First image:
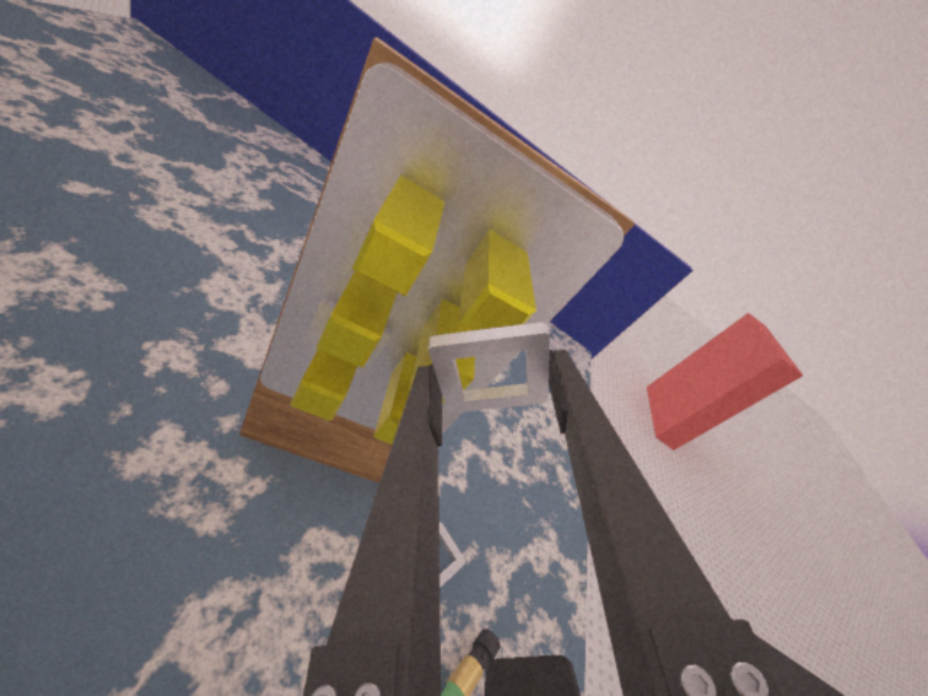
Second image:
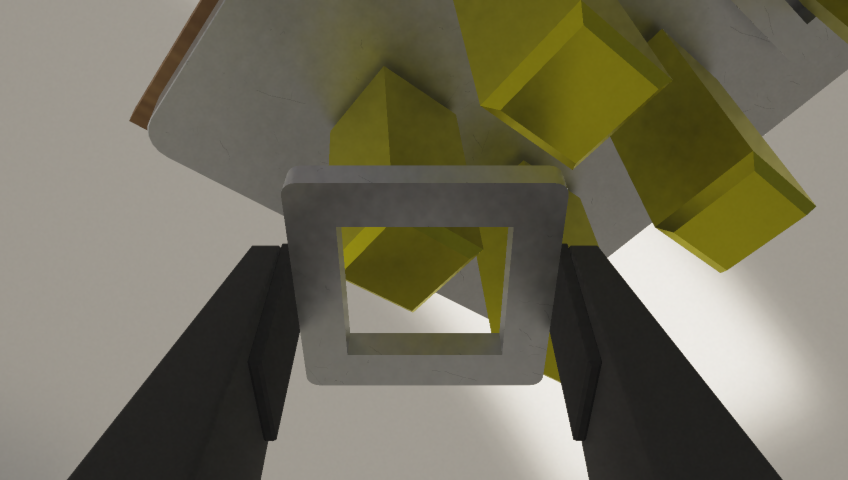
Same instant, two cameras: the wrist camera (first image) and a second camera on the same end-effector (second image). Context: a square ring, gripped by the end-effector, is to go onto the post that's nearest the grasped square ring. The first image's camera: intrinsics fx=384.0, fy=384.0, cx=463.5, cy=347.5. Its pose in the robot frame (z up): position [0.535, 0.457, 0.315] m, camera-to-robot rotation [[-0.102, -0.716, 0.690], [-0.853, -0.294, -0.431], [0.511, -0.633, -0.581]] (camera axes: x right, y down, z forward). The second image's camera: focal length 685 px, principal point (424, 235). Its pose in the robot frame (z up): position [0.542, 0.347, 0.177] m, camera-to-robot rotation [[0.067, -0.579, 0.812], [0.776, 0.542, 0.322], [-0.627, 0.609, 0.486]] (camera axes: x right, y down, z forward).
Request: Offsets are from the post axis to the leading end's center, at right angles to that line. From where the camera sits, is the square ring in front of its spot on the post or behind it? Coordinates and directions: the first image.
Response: behind
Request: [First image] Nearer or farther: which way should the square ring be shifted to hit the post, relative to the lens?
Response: Nearer
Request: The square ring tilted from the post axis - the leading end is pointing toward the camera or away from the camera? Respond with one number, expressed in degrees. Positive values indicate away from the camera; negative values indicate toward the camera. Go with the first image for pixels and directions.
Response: -7
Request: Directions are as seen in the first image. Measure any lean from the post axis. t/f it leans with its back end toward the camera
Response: false
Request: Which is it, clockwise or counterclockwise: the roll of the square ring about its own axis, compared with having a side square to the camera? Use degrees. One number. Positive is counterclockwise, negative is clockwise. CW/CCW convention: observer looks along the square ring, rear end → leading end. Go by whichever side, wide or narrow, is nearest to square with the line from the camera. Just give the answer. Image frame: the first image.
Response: 1
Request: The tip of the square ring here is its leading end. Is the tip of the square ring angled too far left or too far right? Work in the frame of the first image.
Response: Too far left
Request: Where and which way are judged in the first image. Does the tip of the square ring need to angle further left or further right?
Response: Further right
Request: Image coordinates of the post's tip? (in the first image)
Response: (496, 320)
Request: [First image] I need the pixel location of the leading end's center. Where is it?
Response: (491, 366)
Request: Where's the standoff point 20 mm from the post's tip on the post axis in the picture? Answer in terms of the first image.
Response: (497, 355)
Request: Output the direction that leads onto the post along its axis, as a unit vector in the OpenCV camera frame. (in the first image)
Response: [0.06, -0.65, 0.76]
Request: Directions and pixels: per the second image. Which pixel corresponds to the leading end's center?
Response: (424, 274)
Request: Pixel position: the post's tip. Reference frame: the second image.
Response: (404, 267)
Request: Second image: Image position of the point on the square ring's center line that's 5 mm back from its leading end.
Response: (424, 294)
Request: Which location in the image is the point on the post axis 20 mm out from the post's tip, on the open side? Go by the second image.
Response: (410, 354)
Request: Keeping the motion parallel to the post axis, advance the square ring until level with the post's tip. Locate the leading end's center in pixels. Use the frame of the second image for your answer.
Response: (419, 220)
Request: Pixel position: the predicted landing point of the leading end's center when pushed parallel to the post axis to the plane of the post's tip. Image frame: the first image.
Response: (492, 343)
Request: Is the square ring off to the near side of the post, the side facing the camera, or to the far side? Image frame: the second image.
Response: near
